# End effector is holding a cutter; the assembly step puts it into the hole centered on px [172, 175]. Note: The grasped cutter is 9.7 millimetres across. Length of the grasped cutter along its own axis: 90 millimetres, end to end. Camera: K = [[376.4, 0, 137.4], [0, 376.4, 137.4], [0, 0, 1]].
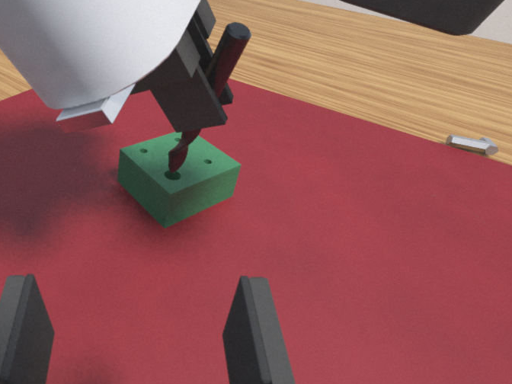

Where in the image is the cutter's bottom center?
(172, 165)
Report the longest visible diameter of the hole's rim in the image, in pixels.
17
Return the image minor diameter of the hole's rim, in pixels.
10
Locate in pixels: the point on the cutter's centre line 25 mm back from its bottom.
(185, 137)
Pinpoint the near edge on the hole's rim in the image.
(171, 180)
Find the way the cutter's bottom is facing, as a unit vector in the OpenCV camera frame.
[-0.20, 0.61, 0.77]
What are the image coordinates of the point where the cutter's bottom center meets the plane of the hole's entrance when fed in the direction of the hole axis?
(168, 186)
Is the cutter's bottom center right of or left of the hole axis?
left
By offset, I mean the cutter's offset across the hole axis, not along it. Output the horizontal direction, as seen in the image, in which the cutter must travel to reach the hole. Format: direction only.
right
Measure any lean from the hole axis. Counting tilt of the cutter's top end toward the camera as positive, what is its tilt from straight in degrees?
19°
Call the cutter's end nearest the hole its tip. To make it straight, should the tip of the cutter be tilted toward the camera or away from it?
The tip should be tilted 19° toward the camera.
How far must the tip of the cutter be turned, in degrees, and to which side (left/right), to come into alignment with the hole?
10 degrees, right
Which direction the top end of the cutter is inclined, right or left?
It is inclined to the right.
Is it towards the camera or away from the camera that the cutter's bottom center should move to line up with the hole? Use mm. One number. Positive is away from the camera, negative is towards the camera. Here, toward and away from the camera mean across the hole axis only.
11.0
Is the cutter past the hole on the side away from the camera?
No
